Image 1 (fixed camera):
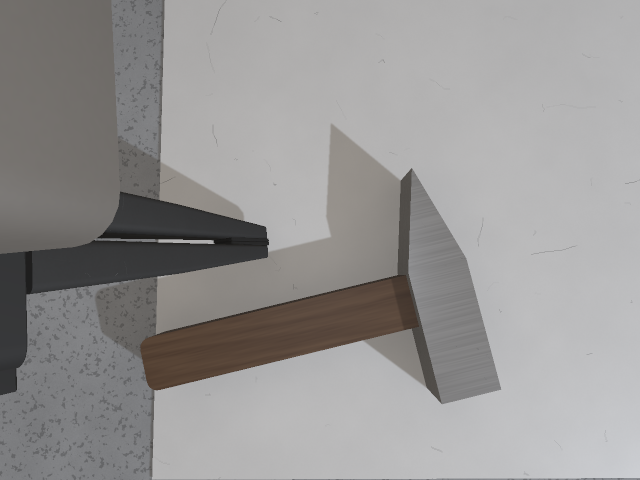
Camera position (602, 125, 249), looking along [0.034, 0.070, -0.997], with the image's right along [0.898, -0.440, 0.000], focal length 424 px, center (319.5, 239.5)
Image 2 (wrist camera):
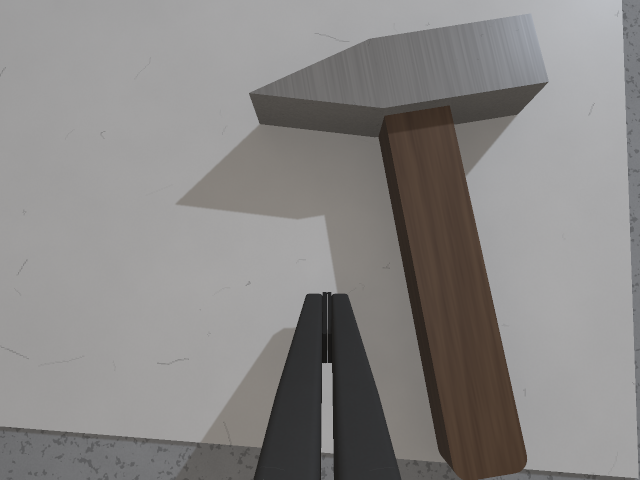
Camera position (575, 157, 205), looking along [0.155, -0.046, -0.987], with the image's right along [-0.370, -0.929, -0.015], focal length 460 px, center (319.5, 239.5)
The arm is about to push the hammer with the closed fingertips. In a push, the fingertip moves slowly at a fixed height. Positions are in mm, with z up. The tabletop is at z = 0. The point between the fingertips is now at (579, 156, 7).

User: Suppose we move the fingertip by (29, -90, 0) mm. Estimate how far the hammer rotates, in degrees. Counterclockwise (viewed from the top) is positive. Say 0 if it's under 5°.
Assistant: 47

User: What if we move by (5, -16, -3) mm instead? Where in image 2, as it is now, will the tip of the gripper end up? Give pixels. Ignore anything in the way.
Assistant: (357, 280)

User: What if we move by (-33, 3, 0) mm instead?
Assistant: (348, 383)
